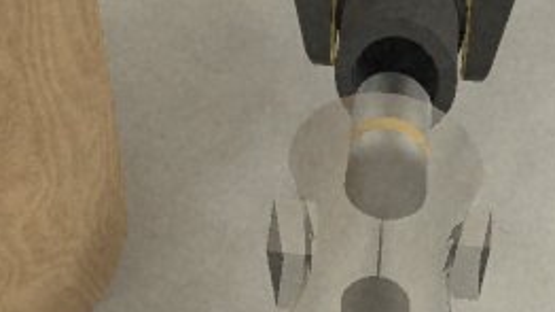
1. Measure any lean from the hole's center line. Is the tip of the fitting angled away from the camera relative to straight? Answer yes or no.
no
